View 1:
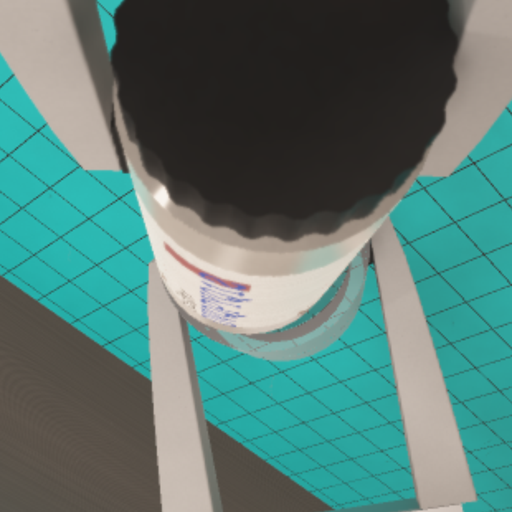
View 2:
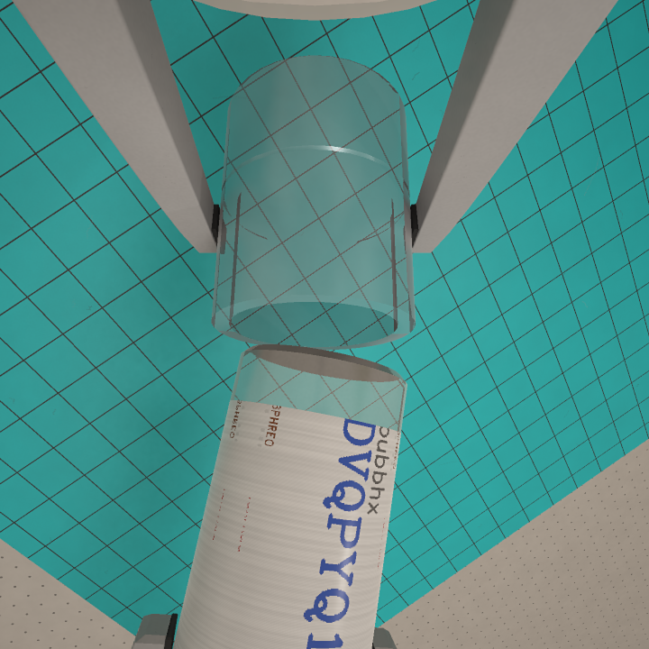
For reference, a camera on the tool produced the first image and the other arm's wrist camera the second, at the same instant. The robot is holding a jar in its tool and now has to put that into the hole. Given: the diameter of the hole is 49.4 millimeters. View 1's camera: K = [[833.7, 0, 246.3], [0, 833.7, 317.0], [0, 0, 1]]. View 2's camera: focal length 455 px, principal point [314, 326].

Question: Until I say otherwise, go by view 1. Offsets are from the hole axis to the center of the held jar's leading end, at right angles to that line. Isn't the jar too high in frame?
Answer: No
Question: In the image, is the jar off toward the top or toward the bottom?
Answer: Bottom
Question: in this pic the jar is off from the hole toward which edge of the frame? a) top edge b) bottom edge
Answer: b
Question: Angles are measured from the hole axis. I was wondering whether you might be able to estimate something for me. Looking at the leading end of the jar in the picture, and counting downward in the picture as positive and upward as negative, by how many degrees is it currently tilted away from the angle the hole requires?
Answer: +3°
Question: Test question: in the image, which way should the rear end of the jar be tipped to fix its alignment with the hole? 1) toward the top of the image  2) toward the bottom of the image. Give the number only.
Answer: 2
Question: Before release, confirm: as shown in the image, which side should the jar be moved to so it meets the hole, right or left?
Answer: Right
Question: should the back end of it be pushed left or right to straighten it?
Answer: left
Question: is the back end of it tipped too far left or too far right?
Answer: right
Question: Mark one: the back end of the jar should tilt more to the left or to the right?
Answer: left
